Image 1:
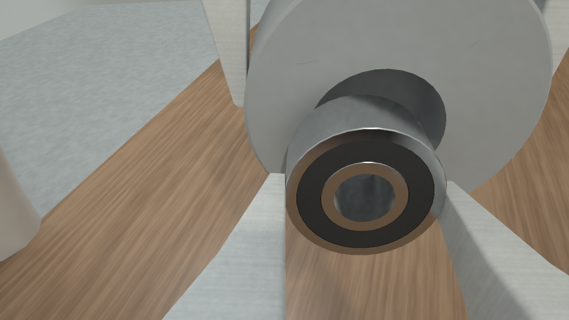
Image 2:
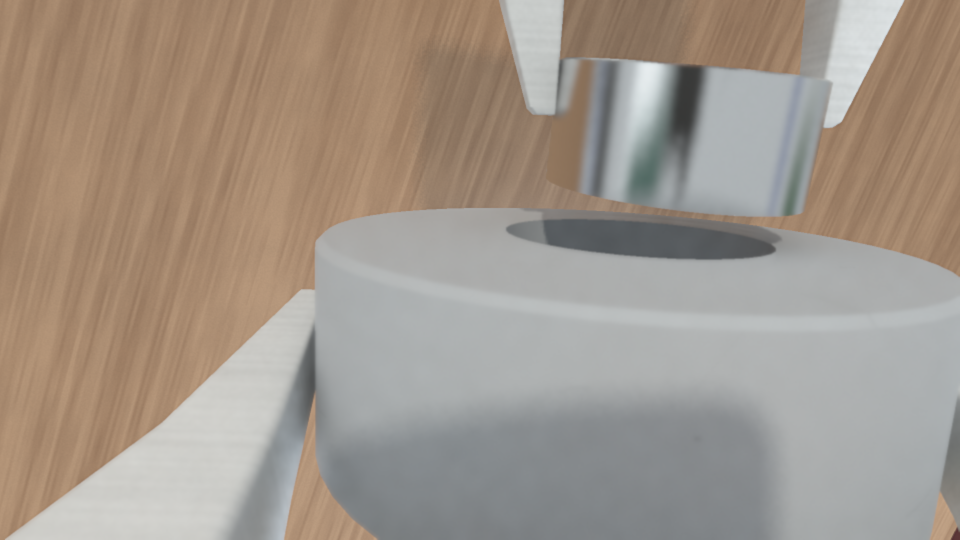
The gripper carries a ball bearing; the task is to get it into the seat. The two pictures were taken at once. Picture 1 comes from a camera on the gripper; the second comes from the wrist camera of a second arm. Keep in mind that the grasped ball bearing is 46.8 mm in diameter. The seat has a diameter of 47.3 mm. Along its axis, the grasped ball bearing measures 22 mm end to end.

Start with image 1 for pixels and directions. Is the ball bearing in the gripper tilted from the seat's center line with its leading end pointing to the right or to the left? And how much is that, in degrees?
right, 0.5 degrees
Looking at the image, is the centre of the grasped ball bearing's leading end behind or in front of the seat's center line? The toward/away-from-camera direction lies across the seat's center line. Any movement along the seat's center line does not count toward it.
behind
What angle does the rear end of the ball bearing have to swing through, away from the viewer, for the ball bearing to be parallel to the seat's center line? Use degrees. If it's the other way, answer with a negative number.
5.3
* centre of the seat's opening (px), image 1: [376, 132]
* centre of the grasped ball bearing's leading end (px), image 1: [356, 158]
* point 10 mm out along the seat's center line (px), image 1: [381, 149]
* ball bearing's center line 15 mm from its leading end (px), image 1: [361, 185]
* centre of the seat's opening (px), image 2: [635, 235]
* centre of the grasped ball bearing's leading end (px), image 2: [669, 189]
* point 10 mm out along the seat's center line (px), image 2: [640, 180]
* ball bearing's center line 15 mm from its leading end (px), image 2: [683, 108]
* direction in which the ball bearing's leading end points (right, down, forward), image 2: [-0.09, 0.96, 0.27]
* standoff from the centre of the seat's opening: 8.2 mm
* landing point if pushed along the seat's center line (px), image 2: [665, 233]
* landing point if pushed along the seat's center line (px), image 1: [353, 144]
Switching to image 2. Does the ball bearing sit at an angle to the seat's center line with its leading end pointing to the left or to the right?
left
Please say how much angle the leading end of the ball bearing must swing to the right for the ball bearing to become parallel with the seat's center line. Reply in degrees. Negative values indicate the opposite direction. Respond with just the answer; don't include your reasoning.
3.6
